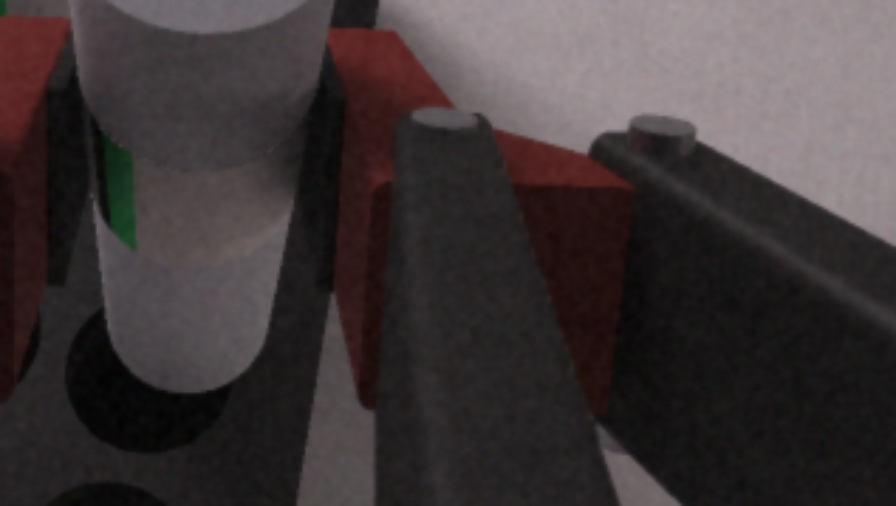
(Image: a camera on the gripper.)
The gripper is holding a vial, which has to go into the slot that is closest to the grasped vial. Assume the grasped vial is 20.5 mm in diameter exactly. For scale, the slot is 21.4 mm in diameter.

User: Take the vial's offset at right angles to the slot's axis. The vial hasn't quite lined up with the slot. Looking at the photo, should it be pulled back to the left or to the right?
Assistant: It should be pulled back to the left.
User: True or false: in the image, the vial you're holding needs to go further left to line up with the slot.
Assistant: True
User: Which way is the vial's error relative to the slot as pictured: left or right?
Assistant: Right
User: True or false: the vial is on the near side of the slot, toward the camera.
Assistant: False
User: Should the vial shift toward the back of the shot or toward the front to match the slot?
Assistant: Toward the front
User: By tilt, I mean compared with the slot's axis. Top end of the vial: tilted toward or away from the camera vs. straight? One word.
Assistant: toward
